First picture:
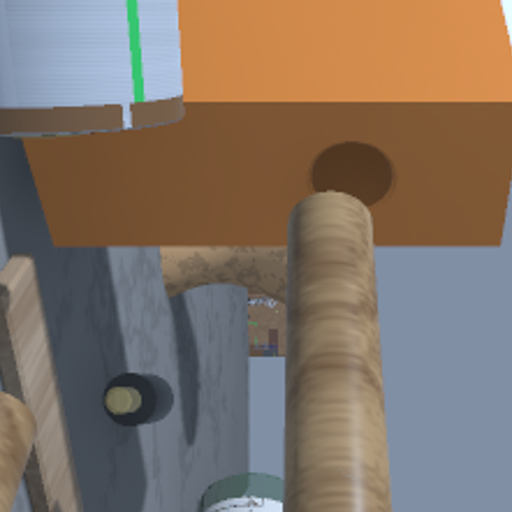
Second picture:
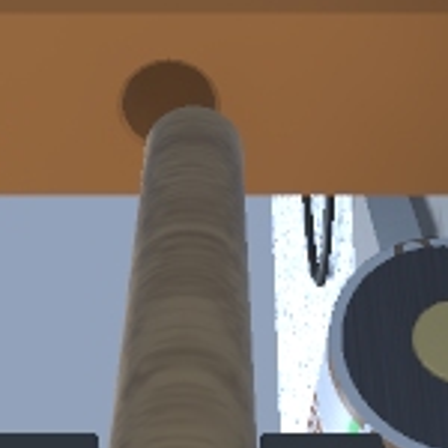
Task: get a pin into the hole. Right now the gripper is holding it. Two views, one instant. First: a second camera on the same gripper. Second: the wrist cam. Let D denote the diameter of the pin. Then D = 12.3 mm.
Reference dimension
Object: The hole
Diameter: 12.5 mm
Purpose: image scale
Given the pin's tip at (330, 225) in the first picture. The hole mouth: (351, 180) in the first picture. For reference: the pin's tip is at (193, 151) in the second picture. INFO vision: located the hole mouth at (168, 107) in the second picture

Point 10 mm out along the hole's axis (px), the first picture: (352, 221)
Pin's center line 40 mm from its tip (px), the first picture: (336, 449)
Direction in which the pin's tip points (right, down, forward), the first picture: [-0.03, -0.78, 0.63]
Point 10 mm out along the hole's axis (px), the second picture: (168, 140)
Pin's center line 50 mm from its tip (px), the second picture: (185, 387)
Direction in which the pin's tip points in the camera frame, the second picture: [0.03, -0.44, 0.90]
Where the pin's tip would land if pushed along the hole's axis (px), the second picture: (193, 111)
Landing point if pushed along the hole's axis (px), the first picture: (330, 176)
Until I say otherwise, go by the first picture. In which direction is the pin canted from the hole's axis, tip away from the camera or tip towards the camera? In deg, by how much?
Towards, 2°
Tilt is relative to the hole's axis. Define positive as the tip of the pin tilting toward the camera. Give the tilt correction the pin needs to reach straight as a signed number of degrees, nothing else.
-2
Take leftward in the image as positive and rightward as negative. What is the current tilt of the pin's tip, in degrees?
2°
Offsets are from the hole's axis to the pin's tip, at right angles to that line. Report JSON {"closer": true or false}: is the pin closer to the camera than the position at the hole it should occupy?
{"closer": true}
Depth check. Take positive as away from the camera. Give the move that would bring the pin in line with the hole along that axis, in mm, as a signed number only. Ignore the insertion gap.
+1
